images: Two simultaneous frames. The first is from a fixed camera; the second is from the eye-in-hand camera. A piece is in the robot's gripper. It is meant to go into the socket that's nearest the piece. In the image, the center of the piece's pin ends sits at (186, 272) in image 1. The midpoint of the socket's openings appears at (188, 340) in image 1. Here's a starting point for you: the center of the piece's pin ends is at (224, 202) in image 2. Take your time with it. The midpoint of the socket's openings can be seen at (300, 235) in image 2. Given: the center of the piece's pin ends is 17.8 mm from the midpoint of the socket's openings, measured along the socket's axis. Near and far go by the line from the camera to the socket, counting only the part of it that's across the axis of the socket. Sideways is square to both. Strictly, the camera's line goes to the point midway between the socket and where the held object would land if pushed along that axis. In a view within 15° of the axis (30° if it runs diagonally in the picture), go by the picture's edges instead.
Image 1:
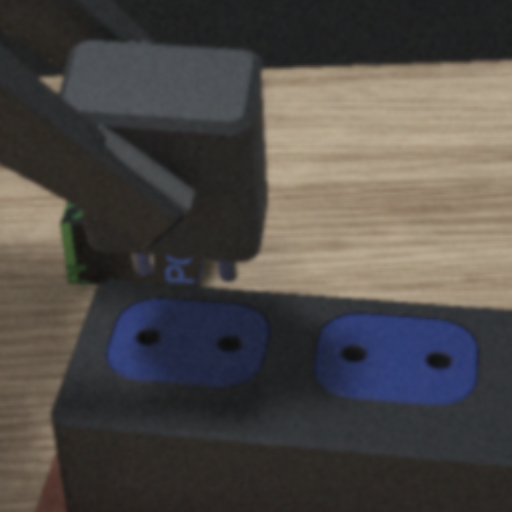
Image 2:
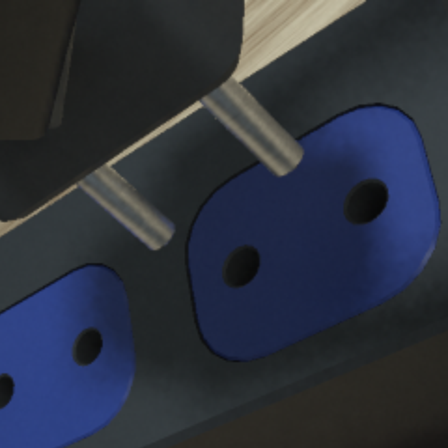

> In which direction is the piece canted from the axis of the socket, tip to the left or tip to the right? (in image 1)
Right
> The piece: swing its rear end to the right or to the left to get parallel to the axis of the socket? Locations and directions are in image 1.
Right
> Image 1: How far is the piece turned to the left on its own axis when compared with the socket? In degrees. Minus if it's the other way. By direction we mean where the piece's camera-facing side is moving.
0
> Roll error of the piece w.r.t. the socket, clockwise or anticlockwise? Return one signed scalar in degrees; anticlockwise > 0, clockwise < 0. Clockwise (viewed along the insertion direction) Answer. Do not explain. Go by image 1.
0
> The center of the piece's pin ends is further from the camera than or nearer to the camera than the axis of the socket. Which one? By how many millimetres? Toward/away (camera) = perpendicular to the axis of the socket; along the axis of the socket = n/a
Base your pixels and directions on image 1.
2 mm further
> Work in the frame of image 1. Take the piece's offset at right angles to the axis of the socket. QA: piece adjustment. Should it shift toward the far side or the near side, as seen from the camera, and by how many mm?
Near side, 2 mm
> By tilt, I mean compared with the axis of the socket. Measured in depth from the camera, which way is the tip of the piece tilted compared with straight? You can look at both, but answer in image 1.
Away from the camera
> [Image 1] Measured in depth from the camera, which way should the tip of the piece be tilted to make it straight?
Toward the camera
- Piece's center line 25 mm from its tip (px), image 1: (176, 203)
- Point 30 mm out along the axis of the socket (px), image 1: (181, 234)
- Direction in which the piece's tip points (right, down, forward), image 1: [0.06, 0.50, 0.86]
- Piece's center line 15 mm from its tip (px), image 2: (143, 127)
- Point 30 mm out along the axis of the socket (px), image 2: (159, 147)
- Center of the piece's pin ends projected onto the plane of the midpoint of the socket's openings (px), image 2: (304, 251)
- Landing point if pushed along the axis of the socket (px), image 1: (190, 333)
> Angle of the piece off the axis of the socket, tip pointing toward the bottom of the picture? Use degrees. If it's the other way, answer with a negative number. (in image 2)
+10
